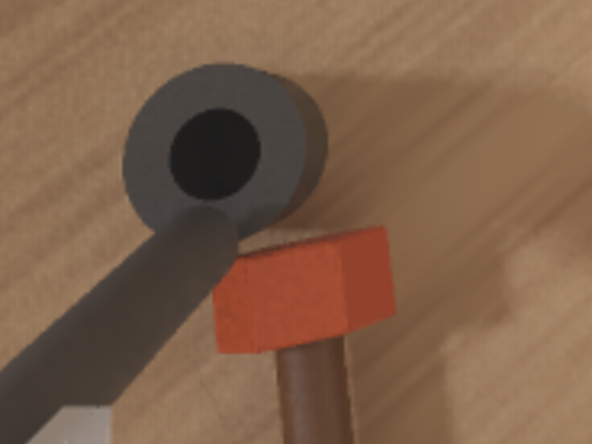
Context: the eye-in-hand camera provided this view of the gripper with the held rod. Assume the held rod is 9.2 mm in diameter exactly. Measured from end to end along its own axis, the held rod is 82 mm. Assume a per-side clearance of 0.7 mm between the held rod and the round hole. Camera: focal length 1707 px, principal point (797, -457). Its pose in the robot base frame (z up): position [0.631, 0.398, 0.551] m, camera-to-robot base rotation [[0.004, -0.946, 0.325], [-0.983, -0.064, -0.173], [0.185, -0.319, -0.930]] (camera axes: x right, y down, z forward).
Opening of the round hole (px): (215, 154)
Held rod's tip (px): (198, 246)
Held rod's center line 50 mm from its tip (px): (52, 394)
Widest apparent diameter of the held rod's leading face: 85 px
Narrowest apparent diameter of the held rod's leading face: 78 px
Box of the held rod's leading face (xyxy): [158, 205, 238, 288]
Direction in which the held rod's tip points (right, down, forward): [-0.09, 0.15, 0.98]
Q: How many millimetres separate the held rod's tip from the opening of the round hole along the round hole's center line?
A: Can't tell exactly from nearly end-on: probably 0 to 11 mm. A look from the side would help.
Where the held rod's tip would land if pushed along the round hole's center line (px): (206, 242)
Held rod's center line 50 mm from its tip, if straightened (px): (118, 282)
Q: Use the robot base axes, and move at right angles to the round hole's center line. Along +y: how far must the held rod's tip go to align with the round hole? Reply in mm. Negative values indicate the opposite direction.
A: 0.1
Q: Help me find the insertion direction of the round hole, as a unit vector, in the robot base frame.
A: [0.00, 0.00, -1.00]
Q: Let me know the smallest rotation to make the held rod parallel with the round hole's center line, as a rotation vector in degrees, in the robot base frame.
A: [5, 10, 0]
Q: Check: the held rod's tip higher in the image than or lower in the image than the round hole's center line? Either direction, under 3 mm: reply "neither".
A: Lower
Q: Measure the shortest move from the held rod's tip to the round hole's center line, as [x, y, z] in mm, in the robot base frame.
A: [10.0, 0.1, 0.0]
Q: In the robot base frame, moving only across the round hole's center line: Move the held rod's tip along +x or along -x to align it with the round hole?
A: +x
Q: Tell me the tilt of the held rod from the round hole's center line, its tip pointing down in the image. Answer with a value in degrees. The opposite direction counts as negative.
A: -10.3
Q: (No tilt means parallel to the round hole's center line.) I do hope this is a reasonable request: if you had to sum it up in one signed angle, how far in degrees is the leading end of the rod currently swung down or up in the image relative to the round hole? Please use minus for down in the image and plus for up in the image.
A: +10.3°
